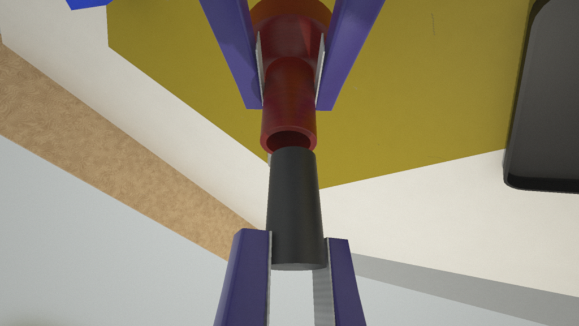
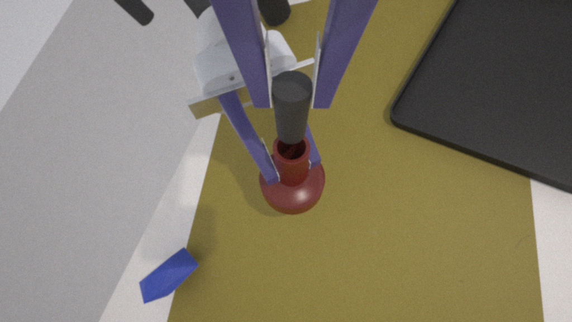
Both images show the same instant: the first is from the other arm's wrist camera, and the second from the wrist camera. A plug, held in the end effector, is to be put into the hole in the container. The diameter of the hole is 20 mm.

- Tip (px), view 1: (293, 158)
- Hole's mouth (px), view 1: (288, 143)
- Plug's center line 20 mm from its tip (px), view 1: (293, 205)
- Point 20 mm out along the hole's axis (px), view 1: (287, 184)
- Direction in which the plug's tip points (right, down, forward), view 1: [0.00, -0.88, 0.48]
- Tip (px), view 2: (291, 131)
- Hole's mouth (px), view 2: (291, 146)
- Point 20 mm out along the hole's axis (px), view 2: (291, 129)
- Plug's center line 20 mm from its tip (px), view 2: (291, 112)
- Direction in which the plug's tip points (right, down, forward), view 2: [0.01, 0.45, 0.89]
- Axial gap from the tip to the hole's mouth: 10 mm
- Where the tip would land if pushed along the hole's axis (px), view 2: (291, 140)
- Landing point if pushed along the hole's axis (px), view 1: (293, 137)
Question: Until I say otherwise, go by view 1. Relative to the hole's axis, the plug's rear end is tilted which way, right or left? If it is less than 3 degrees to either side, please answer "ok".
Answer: ok
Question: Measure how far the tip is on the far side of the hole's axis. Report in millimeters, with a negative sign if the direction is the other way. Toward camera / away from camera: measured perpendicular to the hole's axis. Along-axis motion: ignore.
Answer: -5
